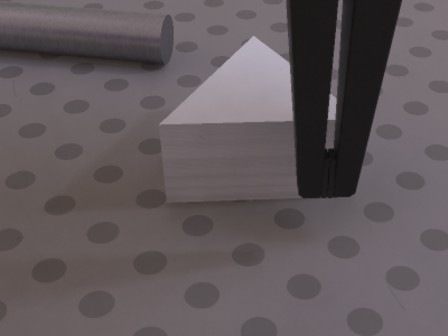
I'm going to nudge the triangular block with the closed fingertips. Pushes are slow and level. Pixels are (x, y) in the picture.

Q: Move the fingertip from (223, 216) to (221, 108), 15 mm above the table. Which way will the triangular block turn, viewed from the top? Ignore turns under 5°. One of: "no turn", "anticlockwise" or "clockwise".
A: clockwise
